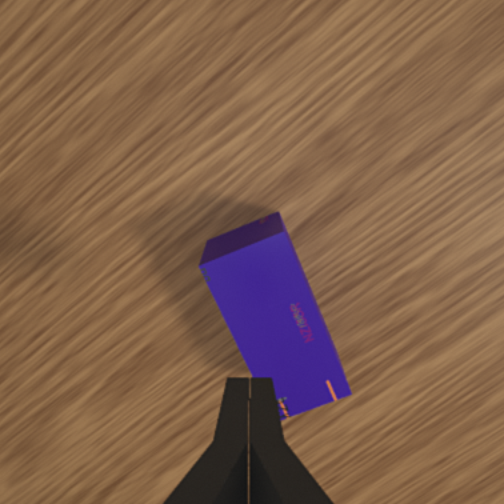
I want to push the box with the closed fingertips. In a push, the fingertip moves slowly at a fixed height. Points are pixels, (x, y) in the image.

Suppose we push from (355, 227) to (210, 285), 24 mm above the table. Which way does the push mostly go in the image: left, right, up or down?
left

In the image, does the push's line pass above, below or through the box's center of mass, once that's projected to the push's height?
Above it

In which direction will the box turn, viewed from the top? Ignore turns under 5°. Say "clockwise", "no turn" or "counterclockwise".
counterclockwise
